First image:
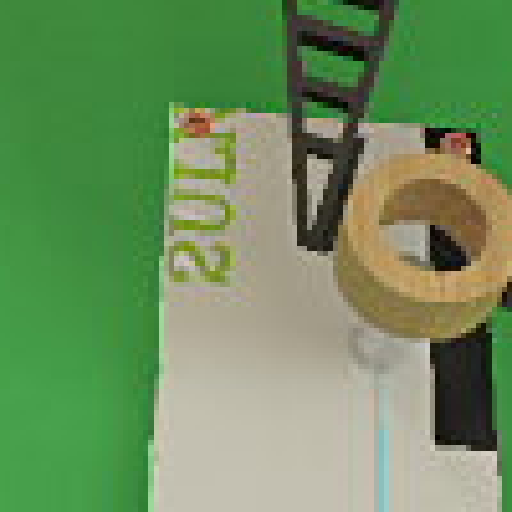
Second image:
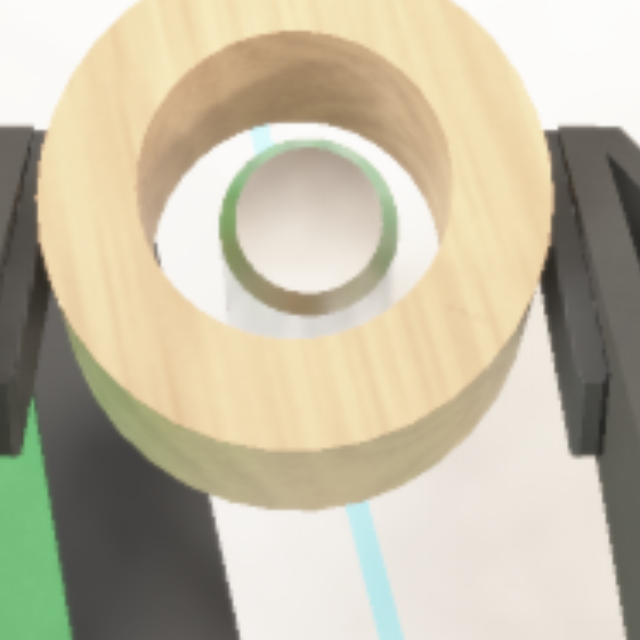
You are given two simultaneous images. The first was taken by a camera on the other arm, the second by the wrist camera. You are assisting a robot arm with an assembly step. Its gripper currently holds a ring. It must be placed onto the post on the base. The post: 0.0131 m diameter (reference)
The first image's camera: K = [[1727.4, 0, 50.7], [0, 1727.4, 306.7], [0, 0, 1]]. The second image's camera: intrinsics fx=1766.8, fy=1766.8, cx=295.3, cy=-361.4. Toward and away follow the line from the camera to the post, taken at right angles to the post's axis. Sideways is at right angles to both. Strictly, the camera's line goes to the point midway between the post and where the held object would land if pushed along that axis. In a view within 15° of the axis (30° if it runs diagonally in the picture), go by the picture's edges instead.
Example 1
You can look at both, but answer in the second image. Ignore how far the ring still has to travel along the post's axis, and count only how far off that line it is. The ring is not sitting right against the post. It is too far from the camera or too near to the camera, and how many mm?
Too near to the camera, by 3 mm.
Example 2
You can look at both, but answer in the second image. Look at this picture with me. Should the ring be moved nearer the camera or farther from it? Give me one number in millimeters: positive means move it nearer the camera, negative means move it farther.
-3 mm
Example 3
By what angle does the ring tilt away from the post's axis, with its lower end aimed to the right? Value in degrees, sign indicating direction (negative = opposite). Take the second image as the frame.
0
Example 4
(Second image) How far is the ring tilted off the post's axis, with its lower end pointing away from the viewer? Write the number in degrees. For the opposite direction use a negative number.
0
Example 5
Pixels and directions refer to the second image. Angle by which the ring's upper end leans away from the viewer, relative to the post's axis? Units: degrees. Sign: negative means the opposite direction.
0
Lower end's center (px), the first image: [416, 266]
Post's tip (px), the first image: [408, 278]
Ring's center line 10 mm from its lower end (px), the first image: [428, 239]
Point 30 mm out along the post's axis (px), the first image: [444, 192]
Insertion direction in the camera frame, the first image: [-0.03, 0.49, 0.87]
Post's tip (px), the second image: [308, 218]
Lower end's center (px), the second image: [296, 258]
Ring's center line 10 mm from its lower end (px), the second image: [295, 205]
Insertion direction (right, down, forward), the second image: [0.00, 0.62, 0.78]
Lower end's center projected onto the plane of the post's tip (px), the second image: [296, 260]
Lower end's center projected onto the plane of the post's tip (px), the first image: [416, 267]
